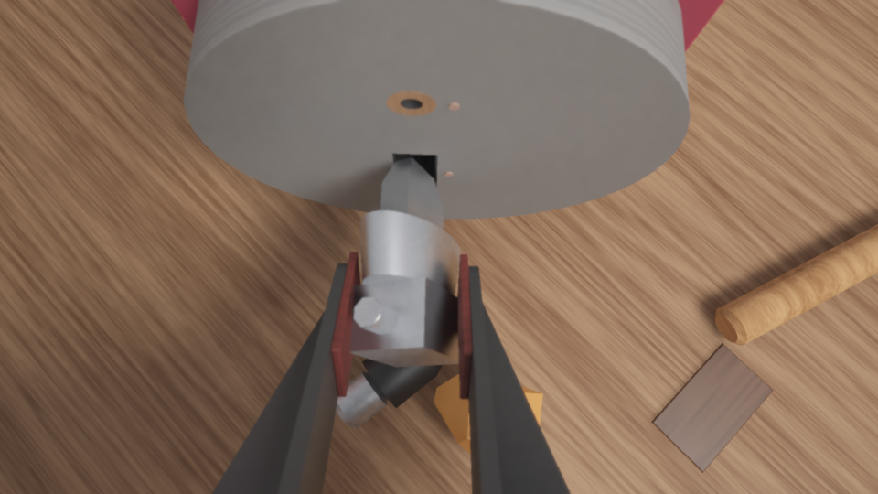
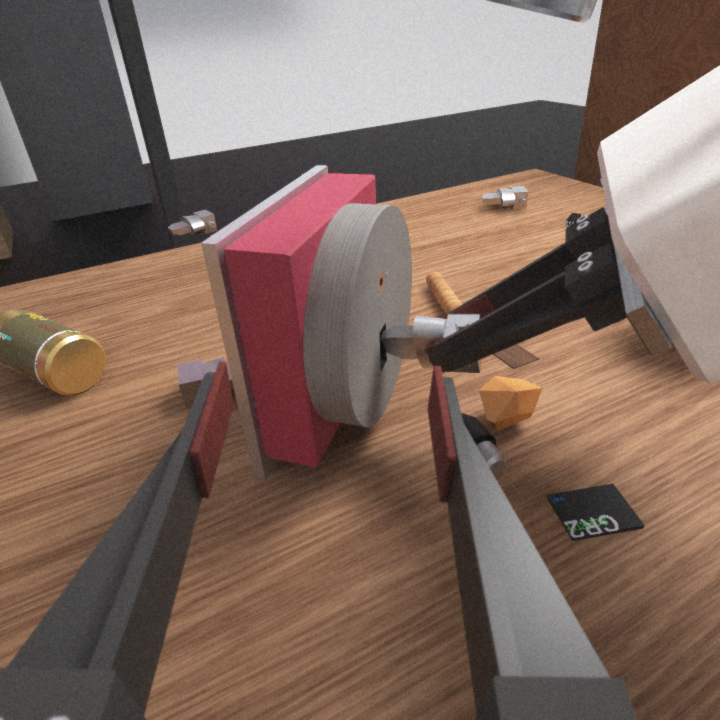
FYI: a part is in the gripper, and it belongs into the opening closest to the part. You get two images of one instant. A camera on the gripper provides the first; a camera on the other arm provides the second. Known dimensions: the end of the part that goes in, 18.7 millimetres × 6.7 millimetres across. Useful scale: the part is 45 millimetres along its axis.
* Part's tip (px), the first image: (415, 170)
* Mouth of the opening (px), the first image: (416, 172)
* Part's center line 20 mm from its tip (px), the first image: (412, 249)
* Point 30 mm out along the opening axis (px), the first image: (410, 293)
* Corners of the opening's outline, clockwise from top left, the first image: (394, 154), (435, 155), (434, 187), (399, 186)
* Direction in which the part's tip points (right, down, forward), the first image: [0.02, -0.94, 0.35]
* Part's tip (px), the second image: (384, 342)
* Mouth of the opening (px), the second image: (383, 347)
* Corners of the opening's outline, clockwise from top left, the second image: (385, 323), (386, 360), (381, 371), (379, 333)
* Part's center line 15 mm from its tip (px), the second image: (415, 342)
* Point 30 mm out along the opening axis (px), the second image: (445, 355)
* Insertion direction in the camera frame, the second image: [-0.95, -0.13, 0.30]
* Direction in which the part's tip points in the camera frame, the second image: [-0.94, -0.03, 0.35]
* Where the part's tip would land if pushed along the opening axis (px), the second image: (383, 341)
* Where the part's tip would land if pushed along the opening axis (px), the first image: (415, 167)
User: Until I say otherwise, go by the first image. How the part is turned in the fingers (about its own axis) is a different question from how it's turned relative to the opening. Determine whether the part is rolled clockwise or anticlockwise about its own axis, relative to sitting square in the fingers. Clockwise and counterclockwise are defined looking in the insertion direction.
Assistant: Anticlockwise
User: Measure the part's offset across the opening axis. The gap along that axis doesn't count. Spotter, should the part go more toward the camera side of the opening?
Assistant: No
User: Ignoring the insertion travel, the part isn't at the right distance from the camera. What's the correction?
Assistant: Move it farther from the camera.
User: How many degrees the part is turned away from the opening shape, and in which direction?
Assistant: 25° counterclockwise
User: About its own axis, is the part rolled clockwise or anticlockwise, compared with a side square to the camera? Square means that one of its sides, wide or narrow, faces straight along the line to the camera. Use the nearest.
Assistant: Anticlockwise
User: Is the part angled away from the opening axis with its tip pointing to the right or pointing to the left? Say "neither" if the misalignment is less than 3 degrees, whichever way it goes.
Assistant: neither
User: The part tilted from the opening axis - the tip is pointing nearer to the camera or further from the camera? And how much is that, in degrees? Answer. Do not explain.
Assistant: 6 degrees further
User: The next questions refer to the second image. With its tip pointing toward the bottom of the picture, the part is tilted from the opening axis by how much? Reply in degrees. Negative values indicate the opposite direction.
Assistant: +6
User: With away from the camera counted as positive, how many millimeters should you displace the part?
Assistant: 1.8 mm
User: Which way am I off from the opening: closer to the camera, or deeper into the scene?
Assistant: Closer to the camera.
